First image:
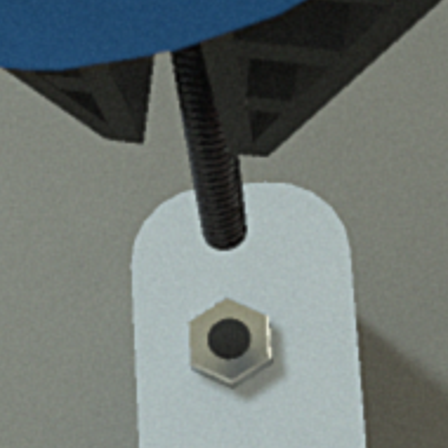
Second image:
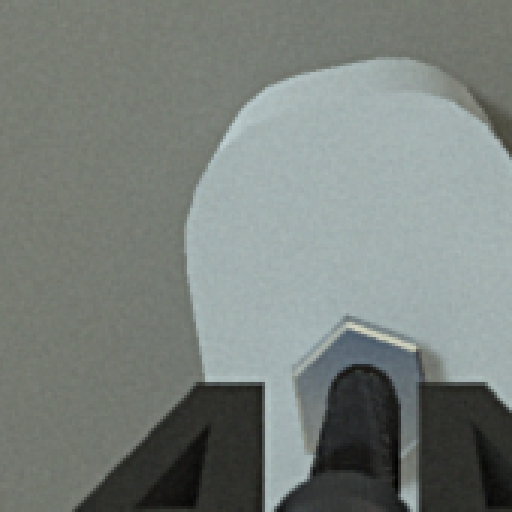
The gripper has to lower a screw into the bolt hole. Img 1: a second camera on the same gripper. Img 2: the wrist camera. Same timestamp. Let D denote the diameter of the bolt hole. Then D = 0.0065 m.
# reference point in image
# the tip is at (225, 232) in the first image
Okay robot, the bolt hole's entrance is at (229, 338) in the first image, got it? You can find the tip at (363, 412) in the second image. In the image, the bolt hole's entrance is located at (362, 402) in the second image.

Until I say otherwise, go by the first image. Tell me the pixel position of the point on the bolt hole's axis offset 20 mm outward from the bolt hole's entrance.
(218, 275)
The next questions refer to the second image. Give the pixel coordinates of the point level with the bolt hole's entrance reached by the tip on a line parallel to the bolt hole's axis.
(362, 334)
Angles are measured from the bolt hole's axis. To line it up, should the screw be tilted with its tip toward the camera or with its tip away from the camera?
Tilt it 7° with its tip toward the camera.
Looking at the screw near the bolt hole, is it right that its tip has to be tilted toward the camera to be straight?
Yes
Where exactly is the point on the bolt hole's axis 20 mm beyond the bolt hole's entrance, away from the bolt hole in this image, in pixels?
(363, 489)
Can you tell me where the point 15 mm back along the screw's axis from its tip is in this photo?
(357, 460)
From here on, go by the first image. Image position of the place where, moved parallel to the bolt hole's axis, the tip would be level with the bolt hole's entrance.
(235, 302)
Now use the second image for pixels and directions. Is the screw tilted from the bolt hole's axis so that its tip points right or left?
Right
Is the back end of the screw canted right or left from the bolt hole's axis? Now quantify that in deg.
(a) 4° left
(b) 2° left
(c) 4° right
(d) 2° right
b
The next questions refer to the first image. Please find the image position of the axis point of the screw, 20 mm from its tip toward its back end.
(209, 124)
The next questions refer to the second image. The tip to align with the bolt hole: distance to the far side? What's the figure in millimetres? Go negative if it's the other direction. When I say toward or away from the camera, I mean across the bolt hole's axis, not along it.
5.7
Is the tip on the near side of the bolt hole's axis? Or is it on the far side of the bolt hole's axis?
Near side
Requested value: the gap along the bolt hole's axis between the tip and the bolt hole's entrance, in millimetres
20.5
